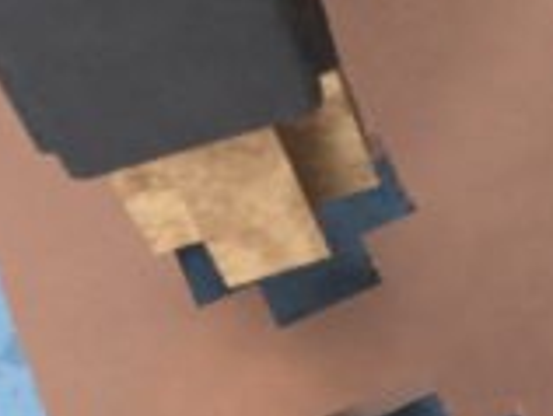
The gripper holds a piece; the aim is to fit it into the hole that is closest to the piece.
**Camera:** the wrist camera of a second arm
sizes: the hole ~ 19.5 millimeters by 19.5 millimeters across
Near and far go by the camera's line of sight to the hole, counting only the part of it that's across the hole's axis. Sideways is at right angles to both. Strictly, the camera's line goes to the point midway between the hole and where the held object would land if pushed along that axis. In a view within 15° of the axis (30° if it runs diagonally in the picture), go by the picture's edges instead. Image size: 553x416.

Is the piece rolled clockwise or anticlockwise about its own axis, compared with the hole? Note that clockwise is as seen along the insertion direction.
clockwise
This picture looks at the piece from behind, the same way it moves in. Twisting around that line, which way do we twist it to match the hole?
Counterclockwise.
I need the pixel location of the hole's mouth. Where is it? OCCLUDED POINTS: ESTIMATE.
x=290, y=217
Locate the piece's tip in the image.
x=258, y=179
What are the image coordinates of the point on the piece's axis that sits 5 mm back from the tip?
x=241, y=144
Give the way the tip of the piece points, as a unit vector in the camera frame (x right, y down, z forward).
[0.09, 0.56, 0.83]
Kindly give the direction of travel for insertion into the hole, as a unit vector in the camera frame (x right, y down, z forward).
[0.07, 0.56, 0.82]
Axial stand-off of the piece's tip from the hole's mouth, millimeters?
7 mm
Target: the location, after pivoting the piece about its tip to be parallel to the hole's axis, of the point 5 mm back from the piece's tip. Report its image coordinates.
x=242, y=144
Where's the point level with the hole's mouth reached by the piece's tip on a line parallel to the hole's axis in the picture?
x=278, y=226
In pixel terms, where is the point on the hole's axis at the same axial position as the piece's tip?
x=270, y=171
